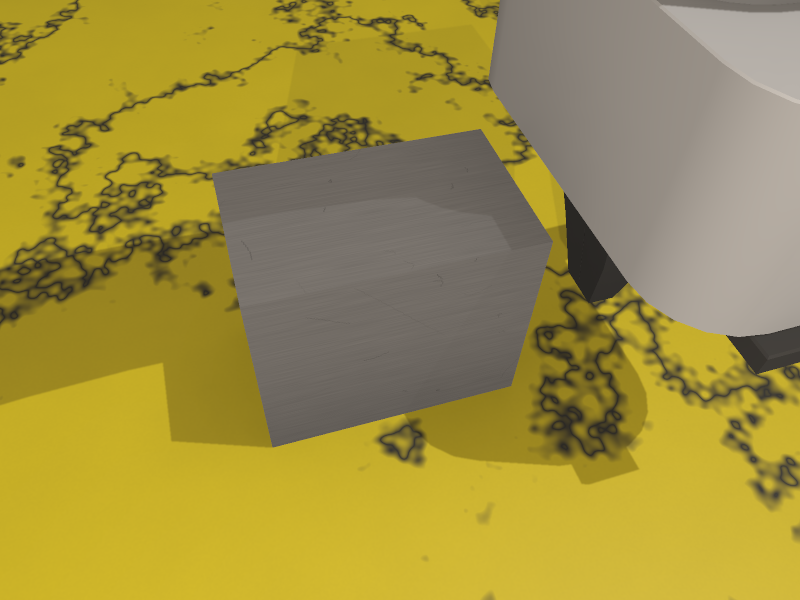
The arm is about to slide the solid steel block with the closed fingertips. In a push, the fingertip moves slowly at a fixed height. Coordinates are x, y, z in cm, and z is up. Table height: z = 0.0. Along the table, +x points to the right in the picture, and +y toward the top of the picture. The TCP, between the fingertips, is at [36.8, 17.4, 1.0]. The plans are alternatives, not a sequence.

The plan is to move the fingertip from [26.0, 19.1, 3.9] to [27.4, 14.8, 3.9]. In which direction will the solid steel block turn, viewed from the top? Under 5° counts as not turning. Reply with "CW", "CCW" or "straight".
CCW

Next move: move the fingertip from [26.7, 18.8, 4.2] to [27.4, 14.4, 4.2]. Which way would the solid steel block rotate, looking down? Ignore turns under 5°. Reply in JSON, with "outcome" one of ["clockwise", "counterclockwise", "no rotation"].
{"outcome": "counterclockwise"}

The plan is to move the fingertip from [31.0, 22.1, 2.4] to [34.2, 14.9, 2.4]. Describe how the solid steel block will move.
It slides, and turns clockwise by about 55° (seen from above).

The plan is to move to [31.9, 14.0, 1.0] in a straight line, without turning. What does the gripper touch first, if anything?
The solid steel block

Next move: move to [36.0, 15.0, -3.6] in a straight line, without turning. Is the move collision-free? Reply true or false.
false

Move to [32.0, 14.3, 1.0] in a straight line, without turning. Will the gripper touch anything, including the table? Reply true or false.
true
